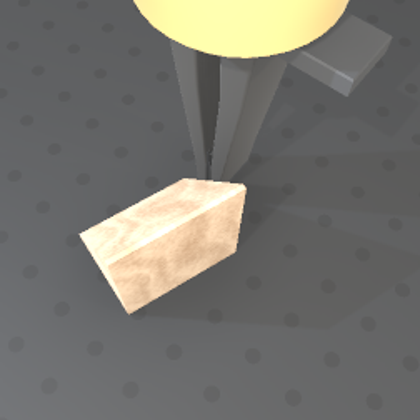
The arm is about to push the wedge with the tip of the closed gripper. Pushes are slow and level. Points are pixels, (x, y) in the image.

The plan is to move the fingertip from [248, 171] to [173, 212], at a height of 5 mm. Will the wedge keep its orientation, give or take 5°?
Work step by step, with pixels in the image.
In the image, it goes mostly left.
The center of mass is at [162, 237]. Projected to the push's height, it's at [164, 250].
The push's line passes above the center of mass.
Pushing left, above the center of mass, turns it counterclockwise.
Answer: No
